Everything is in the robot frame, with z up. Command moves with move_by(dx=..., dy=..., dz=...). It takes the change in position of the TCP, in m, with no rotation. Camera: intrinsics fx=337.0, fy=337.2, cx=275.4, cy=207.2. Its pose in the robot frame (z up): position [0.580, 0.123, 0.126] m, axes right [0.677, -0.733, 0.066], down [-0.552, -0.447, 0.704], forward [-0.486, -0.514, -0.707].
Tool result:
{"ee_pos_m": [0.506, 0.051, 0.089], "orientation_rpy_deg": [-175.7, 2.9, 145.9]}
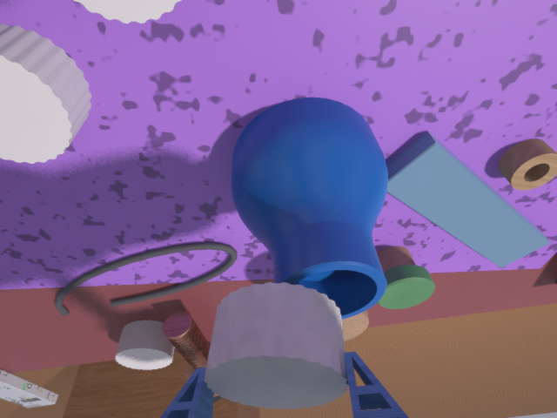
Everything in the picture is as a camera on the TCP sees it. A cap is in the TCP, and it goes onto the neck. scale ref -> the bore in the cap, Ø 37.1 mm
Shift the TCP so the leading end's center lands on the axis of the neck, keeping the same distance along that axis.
move_by(dx=0.017, dy=-0.008, dz=0.000)
